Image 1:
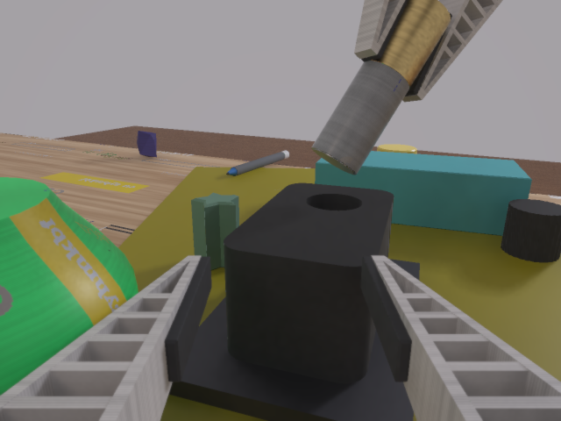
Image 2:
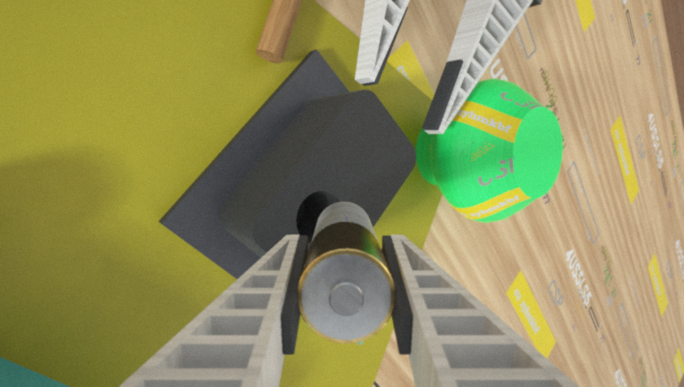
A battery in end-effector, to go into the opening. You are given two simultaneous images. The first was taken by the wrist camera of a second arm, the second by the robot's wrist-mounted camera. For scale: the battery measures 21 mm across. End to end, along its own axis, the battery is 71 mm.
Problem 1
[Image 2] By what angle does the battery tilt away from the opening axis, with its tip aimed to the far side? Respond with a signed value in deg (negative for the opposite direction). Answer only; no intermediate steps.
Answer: 33

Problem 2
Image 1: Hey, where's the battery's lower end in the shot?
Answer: (333, 161)

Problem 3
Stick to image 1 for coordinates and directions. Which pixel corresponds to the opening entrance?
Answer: (333, 201)

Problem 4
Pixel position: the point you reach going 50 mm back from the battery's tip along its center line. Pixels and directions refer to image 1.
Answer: (399, 54)

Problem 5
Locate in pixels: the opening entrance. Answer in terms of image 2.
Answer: (320, 218)

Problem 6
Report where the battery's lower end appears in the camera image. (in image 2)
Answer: (343, 228)

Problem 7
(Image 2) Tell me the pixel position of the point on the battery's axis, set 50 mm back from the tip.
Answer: (345, 268)

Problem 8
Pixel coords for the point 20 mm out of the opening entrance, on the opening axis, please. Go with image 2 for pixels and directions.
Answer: (349, 226)

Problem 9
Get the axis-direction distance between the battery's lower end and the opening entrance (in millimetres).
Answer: 16.2 mm

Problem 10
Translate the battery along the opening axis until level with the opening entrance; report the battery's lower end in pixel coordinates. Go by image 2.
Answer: (321, 221)

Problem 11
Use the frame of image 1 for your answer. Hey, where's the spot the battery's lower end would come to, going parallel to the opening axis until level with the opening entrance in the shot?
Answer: (331, 200)
